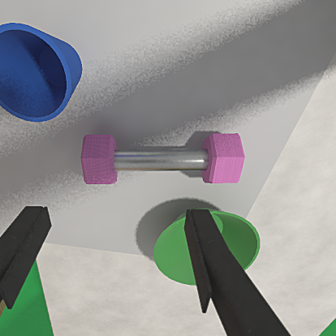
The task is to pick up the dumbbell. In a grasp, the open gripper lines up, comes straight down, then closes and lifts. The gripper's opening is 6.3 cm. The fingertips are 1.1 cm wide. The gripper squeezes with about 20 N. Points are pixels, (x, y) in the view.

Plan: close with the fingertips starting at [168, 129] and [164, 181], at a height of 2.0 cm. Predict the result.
It's held firmly, and lifts cleanly.
